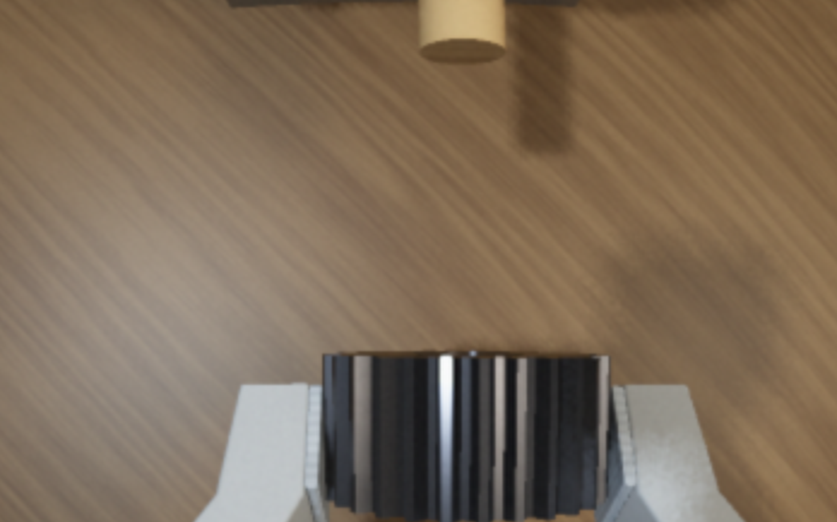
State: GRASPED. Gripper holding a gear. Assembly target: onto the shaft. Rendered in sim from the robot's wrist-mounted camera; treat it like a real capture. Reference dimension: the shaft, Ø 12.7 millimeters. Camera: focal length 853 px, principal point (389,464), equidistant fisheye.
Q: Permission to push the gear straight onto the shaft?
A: Yes. It's lined up and straight, so guide it straight on.
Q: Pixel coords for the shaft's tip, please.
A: (462,52)
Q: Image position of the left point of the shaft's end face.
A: (419,52)
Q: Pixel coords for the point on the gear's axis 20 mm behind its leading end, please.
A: (465,491)
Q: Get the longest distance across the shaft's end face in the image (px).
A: 86 px
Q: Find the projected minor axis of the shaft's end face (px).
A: 27 px
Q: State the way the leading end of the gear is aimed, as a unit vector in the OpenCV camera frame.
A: [-0.01, -0.99, -0.15]
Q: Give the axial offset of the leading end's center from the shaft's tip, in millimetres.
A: 45.0 mm
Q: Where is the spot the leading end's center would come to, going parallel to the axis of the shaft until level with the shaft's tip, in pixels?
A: (463,50)
